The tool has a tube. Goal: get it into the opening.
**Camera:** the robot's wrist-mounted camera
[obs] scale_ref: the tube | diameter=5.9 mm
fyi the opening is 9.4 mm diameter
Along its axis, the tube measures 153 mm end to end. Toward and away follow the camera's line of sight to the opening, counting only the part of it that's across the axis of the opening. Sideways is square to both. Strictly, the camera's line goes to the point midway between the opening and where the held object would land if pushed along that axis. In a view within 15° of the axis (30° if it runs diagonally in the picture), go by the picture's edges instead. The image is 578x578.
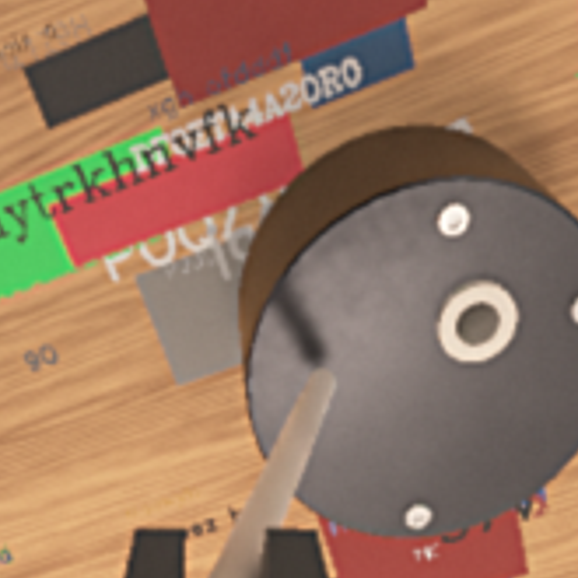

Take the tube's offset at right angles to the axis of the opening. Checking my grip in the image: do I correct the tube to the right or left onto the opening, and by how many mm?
Right, 33.5 mm
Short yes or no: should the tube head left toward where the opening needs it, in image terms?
No
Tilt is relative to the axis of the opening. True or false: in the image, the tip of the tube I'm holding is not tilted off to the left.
True
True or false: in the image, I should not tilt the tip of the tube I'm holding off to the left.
False
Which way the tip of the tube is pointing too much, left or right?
It points too much to the right.
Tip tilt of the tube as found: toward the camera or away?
As found, the tip is tilted 16° away from the camera.
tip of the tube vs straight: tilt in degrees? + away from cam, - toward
+16°
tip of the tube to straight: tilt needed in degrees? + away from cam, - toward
-16°
